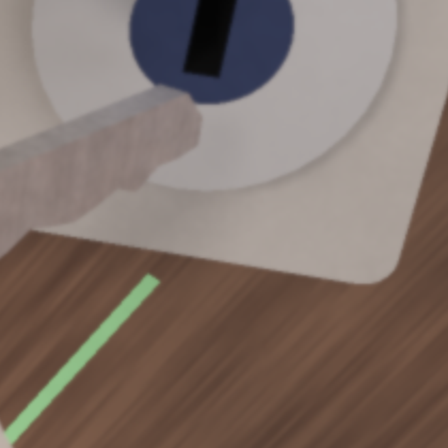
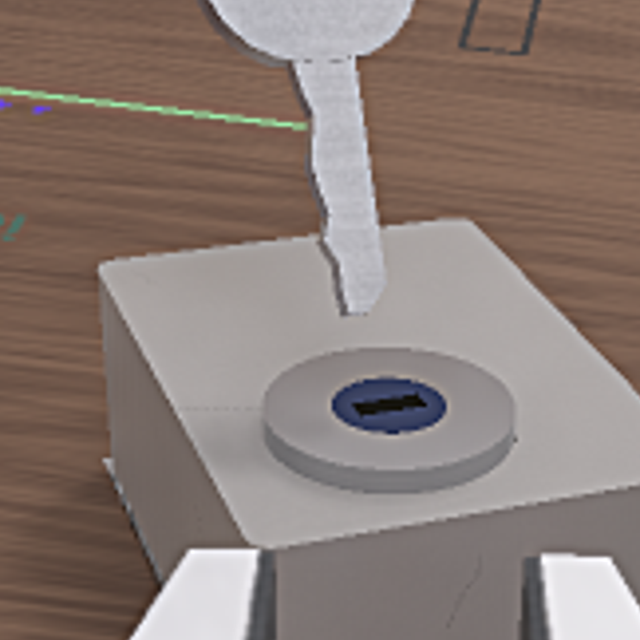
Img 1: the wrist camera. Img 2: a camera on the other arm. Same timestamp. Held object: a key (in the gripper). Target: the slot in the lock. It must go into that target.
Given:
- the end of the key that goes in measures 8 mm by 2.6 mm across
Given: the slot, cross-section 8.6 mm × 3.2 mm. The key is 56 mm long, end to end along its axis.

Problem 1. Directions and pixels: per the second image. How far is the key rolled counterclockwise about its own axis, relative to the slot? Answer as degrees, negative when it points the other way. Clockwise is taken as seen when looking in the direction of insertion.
4

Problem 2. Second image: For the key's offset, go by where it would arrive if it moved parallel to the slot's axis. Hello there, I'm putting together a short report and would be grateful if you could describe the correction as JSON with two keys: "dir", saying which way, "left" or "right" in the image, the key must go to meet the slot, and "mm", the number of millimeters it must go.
{"dir": "right", "mm": 4.3}

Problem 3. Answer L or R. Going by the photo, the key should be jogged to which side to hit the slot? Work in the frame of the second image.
R

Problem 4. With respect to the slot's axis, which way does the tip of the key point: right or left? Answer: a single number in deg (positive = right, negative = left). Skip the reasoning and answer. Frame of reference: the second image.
9

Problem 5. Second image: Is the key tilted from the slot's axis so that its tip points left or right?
Right

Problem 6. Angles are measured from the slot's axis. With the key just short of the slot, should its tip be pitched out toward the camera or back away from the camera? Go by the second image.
Back away from the camera

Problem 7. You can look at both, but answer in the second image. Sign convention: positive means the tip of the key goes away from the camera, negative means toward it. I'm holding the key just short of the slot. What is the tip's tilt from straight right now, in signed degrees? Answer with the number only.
-31

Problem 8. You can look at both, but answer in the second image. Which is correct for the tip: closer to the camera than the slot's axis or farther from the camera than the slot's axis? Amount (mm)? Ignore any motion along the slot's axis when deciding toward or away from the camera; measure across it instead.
Closer, 0.2 mm
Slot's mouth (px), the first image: (210, 29)
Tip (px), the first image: (186, 126)
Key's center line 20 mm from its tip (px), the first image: (43, 188)
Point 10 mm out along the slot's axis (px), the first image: (211, 74)
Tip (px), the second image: (354, 315)
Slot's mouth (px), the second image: (389, 405)
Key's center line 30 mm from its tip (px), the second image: (317, 55)
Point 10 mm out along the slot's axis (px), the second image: (391, 329)
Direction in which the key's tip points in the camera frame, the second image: [0.14, 0.99, 0.07]
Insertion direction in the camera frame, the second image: [-0.03, 0.82, 0.58]
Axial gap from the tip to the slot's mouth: 11.9 mm
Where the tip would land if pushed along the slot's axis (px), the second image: (353, 405)
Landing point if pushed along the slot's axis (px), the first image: (187, 71)
